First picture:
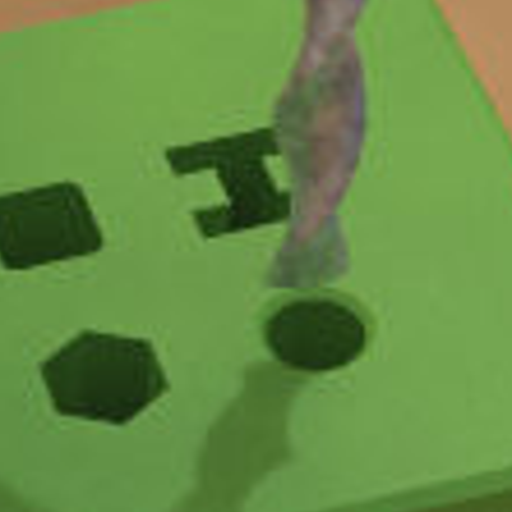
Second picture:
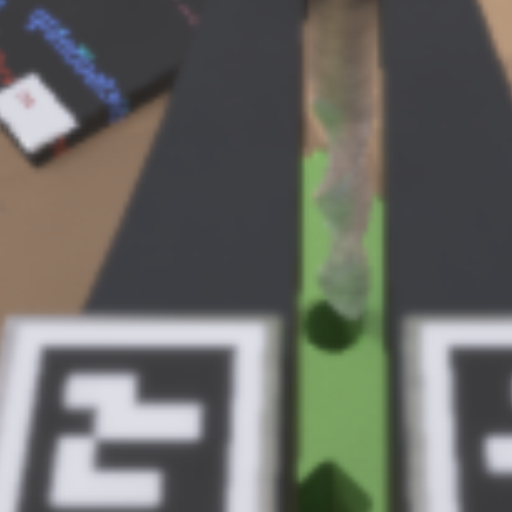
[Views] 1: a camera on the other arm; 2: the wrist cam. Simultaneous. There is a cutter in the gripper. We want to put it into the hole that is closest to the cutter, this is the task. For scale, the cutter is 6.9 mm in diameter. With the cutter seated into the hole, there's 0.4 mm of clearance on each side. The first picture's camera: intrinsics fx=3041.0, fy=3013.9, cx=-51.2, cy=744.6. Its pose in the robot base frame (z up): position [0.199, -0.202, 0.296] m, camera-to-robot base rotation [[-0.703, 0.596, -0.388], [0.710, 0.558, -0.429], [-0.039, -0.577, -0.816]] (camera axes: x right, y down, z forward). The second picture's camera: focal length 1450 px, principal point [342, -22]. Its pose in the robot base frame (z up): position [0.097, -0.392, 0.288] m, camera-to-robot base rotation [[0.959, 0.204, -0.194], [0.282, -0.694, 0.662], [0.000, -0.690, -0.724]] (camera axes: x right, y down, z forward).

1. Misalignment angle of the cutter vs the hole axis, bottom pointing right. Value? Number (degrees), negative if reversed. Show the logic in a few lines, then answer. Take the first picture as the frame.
Bottom at [305, 272]
20 mm back along its center line: [322, 72]
If it were straight, that would be at [322, 72]
The difference has a component of 0.0 px left
At about 14.42 px/mm, that's 0.0 / 14.42 = 0.0 mm
Its rear end leans asin(0.0 / 20) = 0° that way
=> 0
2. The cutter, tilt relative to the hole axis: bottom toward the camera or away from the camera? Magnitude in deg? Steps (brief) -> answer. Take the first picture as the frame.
Bottom at [305, 272]
20 mm back along its center line: [322, 72]
If it were straight, that would be at [322, 72]
The difference has a component of 0.0 px toward the camera
At about 9.77 px/mm, that's 0.0 / 9.77 = 0.0 mm
Its rear end leans asin(0.0 / 20) = 0° that way
=> 0 degrees
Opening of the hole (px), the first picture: [316, 328]
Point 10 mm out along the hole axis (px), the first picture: [323, 236]
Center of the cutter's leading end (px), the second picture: [342, 299]
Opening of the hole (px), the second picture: [333, 322]
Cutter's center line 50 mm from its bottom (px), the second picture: [342, 38]
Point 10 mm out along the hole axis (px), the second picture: [333, 281]
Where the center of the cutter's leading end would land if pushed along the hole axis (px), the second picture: [342, 327]
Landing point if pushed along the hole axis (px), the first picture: [300, 335]
